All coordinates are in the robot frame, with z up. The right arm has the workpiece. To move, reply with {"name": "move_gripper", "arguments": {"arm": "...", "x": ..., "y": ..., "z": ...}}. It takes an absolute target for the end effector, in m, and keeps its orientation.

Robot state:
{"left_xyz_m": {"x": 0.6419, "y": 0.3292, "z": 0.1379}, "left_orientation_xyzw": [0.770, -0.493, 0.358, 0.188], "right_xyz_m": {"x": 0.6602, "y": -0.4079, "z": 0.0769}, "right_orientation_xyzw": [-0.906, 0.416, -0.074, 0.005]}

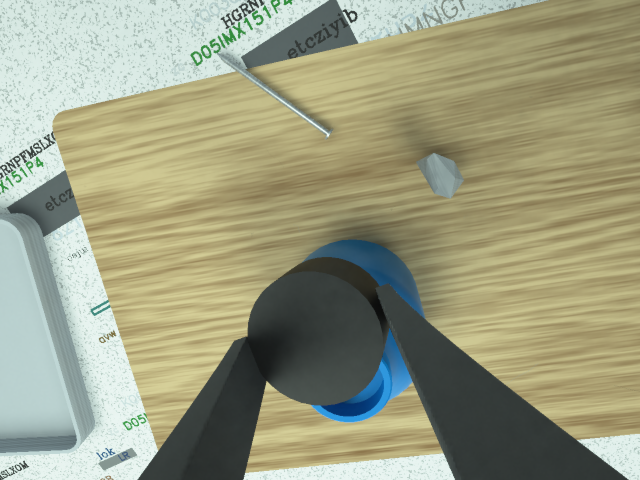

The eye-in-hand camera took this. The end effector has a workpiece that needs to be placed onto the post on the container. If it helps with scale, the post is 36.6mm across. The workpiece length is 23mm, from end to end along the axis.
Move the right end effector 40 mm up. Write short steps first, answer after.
Now at {"x": 0.6602, "y": -0.4079, "z": 0.0769}
Move by {"x": 0.0000, "y": 0.0000, "z": 0.0400}
x: 0.6602 + 0.0000 = 0.6602
y: -0.4079 + 0.0000 = -0.4079
z: 0.0769 + 0.0400 = 0.1169
=> {"name": "move_gripper", "arguments": {"arm": "right", "x": 0.6602, "y": -0.4079, "z": 0.1169}}

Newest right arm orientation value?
[-0.906, 0.416, -0.074, 0.005]
